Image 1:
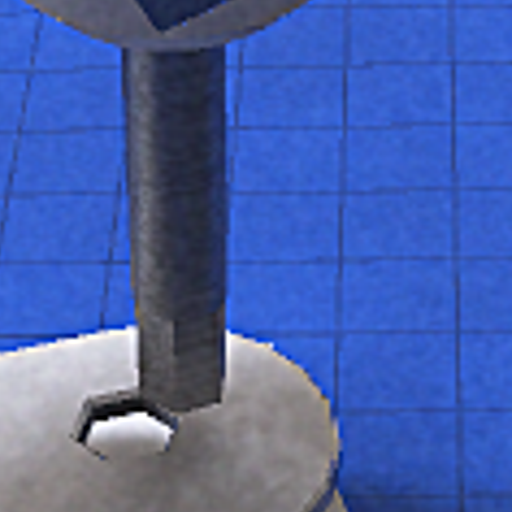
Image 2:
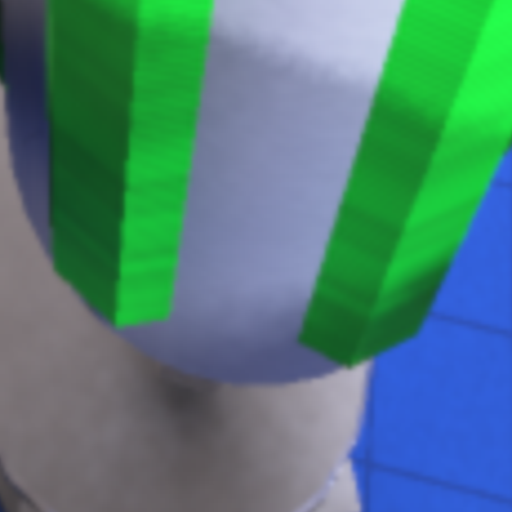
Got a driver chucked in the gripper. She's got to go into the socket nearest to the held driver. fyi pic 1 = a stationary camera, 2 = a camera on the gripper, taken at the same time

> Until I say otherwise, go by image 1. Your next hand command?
Tilt the driver's rear end 2.3° left, pivoting on its bottom. Turn it 7.5° clockwise, as seen from its rear end. Move the driver 4.7 mm left. Then slide it straight in.
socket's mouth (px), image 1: (126, 423)
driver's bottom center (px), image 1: (182, 388)
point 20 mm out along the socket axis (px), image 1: (105, 219)
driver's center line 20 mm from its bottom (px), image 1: (177, 182)
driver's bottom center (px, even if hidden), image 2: (195, 335)
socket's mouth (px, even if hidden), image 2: (196, 277)
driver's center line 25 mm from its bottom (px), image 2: (218, 210)
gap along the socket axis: 3.4 mm
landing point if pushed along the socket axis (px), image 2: (191, 352)
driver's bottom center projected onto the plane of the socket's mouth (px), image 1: (185, 421)

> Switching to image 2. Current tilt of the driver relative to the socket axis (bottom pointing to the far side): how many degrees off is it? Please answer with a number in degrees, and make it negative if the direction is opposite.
2.6
